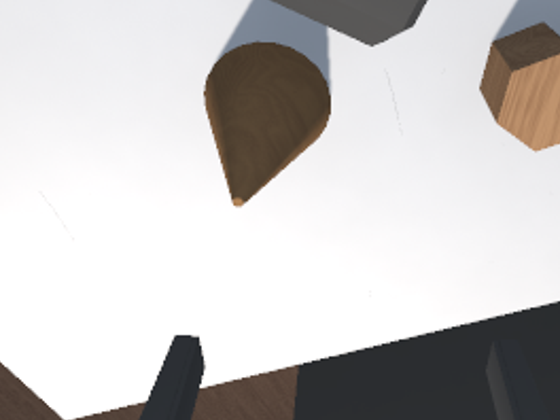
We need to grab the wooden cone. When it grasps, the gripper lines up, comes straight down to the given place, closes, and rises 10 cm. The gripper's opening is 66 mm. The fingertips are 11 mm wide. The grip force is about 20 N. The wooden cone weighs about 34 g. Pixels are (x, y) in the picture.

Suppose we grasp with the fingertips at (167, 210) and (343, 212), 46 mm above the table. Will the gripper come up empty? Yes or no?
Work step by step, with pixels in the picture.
Way in: clear.
Between the pads: nothing. They close 7 mm to the side of it.
Answer: Yes
